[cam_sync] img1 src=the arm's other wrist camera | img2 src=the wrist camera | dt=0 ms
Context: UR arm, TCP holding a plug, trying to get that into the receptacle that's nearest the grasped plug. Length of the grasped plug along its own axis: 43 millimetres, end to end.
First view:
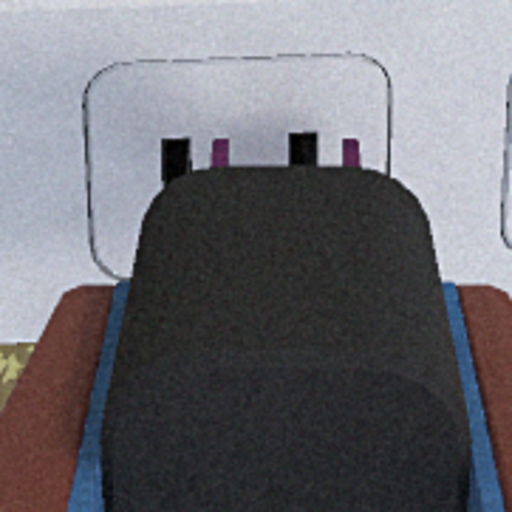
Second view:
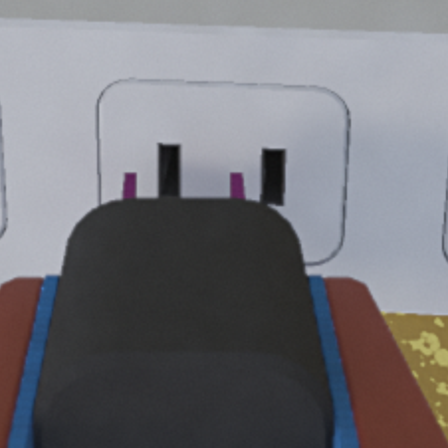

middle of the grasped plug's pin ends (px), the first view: [285, 165]
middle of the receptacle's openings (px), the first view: [240, 170]
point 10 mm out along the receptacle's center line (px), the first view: [247, 222]
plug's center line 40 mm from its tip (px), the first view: [285, 452]
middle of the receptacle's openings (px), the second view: [221, 174]
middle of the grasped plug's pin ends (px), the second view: [183, 194]
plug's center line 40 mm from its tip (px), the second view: [183, 434]
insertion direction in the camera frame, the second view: [0.10, -0.31, 0.95]
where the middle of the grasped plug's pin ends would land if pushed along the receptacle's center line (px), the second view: [185, 184]
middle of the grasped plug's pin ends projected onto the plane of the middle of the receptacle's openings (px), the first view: [283, 154]
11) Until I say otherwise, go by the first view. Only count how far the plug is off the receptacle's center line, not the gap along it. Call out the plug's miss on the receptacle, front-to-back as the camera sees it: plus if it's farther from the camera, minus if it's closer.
-0.9 mm
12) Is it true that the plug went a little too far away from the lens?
No
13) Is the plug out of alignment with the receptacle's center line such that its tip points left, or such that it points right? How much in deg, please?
right, 6°
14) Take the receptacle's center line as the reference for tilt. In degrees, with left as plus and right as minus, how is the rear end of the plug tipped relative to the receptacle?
+6°
